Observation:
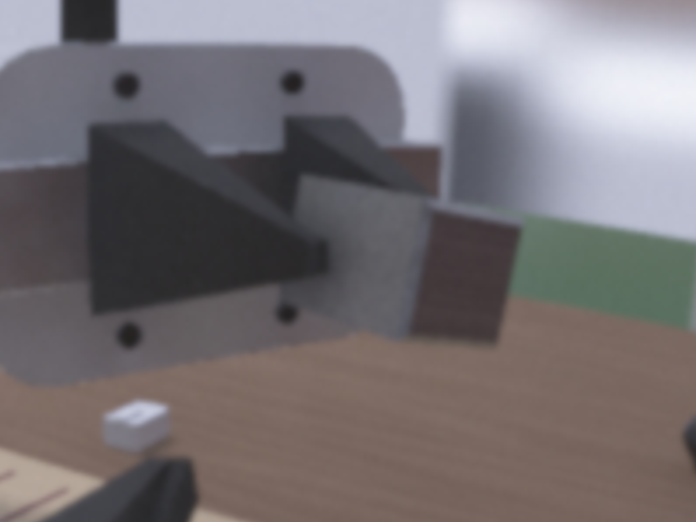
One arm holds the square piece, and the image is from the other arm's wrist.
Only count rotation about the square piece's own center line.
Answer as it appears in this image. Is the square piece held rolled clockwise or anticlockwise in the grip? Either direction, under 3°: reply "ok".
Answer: Clockwise
